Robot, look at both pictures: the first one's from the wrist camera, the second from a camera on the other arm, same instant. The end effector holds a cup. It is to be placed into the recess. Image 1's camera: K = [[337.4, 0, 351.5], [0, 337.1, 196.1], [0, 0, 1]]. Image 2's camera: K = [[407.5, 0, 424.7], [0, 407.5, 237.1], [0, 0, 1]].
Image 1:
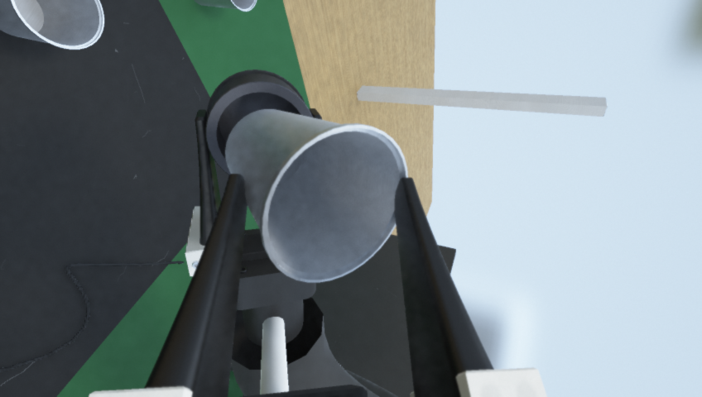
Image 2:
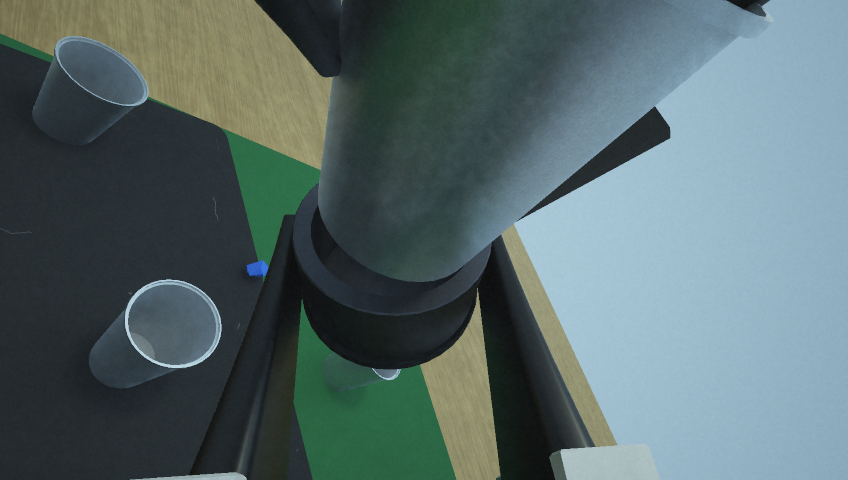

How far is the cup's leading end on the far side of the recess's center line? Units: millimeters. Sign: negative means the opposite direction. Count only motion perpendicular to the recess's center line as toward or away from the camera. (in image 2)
-3.8

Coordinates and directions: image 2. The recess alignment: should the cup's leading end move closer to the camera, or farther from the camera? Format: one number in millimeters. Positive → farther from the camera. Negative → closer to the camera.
+3.8

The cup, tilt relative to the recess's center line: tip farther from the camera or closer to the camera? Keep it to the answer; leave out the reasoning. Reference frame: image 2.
Closer

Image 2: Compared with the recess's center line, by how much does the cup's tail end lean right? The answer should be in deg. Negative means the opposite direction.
+18
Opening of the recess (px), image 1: (263, 137)
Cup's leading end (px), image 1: (268, 151)
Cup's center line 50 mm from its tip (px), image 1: (319, 190)
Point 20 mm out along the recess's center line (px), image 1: (266, 150)
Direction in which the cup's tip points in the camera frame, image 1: [-0.57, -0.40, 0.72]
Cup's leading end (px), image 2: (401, 210)
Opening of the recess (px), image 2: (394, 225)
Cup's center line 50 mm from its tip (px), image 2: (509, 14)
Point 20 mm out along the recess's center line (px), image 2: (397, 171)
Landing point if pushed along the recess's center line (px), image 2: (399, 236)
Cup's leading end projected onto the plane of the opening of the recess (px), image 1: (266, 144)

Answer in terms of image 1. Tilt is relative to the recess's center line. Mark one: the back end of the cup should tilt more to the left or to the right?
left

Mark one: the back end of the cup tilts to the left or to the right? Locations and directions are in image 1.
right
